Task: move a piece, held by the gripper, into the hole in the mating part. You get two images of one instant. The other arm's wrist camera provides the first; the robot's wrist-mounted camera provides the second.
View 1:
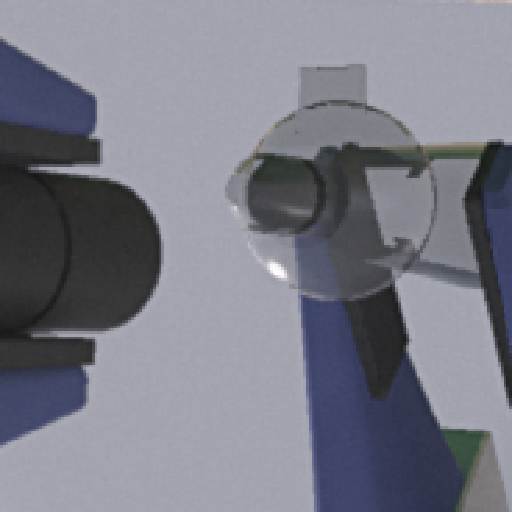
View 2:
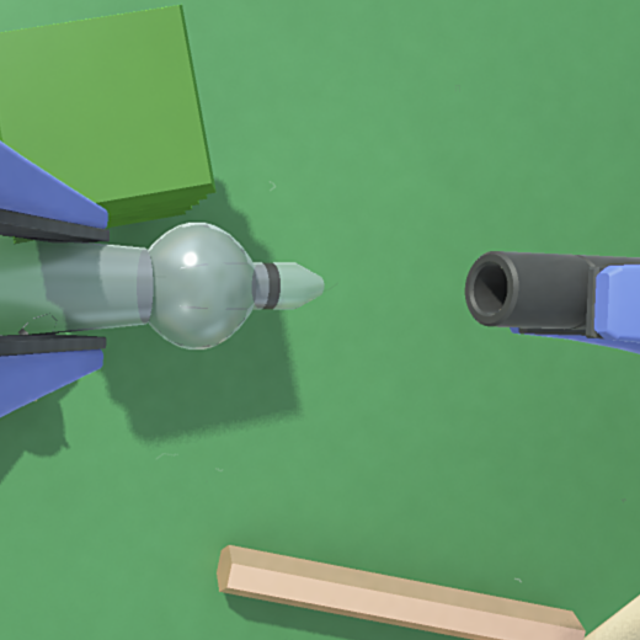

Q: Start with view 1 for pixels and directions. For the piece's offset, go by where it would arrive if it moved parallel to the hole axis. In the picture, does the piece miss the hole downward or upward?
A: It misses upward in the picture.

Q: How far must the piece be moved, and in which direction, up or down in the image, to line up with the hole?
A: 5.6 mm down

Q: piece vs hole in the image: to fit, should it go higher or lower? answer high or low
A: low

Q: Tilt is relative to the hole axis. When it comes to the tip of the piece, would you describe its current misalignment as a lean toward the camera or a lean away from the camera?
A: Away

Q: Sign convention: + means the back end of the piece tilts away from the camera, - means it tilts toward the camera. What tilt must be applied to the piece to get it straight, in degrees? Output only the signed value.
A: +2

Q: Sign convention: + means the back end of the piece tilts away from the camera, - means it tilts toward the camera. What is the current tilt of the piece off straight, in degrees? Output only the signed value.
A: -2
